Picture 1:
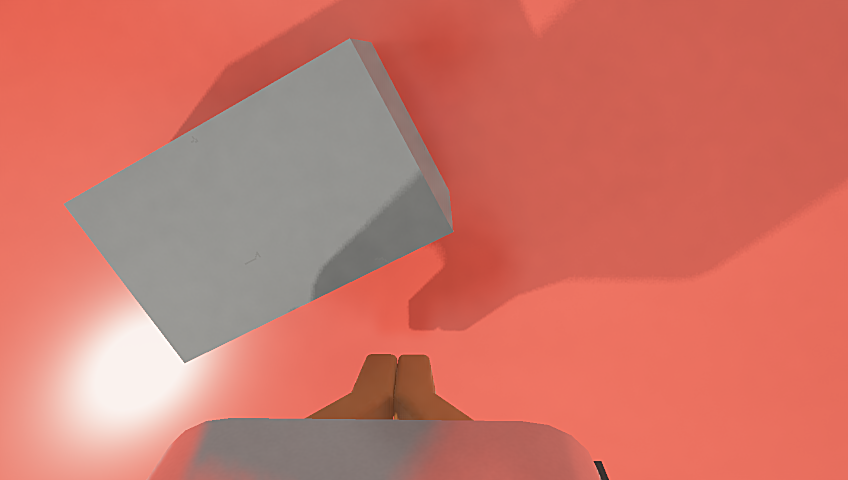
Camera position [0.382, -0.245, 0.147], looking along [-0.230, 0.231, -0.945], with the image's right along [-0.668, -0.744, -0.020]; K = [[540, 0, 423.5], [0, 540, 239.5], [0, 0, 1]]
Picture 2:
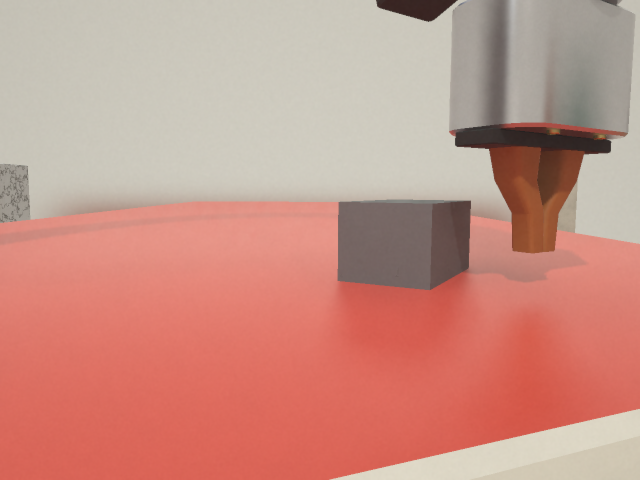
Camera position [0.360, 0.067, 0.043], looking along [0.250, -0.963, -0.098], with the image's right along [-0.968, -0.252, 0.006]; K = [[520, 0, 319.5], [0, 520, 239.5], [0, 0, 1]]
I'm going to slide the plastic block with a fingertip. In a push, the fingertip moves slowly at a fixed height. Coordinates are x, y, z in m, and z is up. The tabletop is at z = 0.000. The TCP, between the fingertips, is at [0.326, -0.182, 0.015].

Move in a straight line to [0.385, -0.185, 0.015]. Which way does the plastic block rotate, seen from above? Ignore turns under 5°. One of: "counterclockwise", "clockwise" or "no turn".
clockwise
